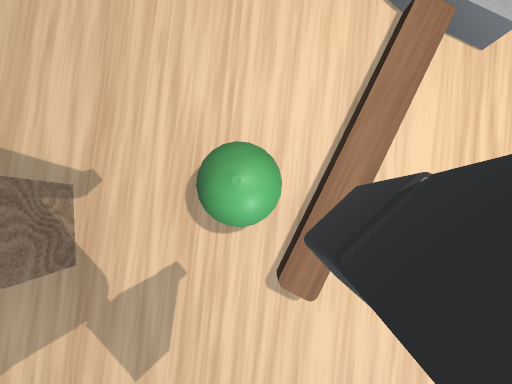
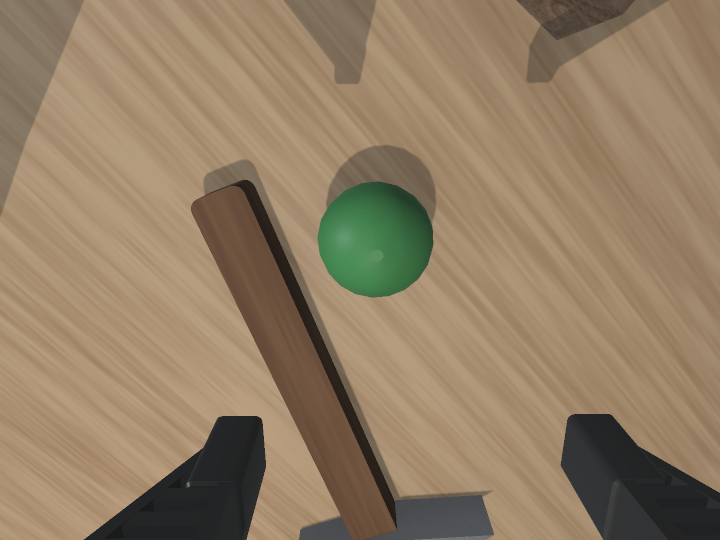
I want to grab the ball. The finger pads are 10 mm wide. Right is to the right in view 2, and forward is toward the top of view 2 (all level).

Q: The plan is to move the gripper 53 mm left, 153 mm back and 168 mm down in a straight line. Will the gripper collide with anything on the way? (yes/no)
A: yes
